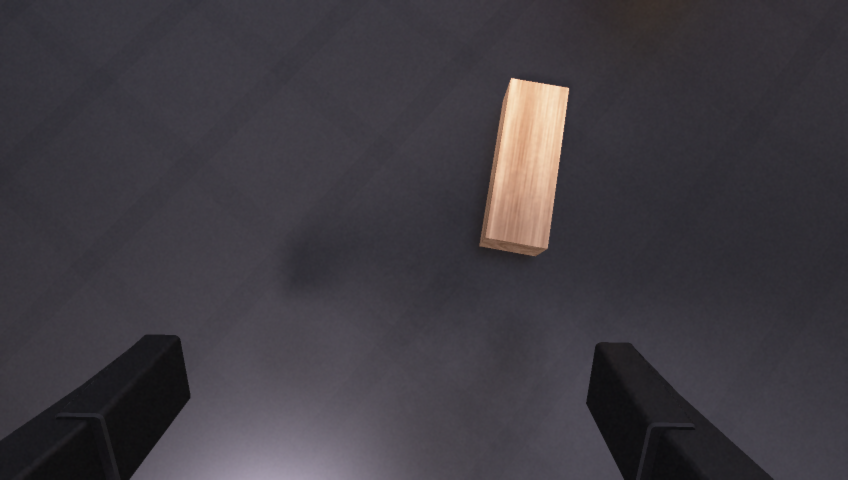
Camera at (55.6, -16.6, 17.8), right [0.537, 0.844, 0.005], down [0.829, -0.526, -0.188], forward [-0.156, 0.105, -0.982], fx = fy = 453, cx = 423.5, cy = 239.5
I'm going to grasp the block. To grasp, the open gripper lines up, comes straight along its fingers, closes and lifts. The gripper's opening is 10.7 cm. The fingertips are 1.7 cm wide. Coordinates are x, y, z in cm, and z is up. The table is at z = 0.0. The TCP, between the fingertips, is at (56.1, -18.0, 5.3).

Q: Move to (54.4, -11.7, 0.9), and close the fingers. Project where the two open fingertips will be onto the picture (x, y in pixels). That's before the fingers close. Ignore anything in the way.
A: (373, 226) and (653, 231)

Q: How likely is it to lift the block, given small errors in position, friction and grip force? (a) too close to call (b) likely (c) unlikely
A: b

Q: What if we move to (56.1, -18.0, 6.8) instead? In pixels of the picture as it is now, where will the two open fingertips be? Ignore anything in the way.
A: (152, 373) and (614, 381)

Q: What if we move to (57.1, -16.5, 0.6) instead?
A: (302, 357) and (593, 362)
